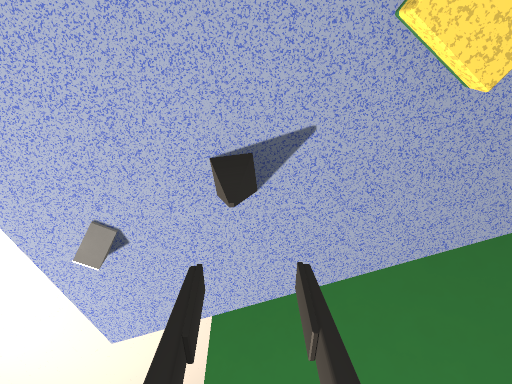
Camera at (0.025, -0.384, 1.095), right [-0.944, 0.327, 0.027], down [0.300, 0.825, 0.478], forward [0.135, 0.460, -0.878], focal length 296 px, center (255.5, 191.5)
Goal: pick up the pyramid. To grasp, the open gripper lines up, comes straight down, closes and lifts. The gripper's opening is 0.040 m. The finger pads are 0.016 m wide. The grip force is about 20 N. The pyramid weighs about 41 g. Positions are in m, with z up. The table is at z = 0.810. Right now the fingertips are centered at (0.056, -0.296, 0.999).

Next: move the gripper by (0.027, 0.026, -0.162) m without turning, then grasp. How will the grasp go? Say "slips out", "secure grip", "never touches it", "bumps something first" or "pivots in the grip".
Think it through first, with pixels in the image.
Open fingertips: (210, 180) and (252, 179)
Their height above the table: 0.027 m
Way in: clear.
The fingers overlap it by 0.035 m from their tips.
Width at the pads: 0.027 m
Once gripped, the pads press on it about 20° from head-on.
Weight: about 41 g
Center of mass: (233, 182), 0.007 m horizontally from the middle of where it's gripped
The pads can hold that.
Answer: secure grip
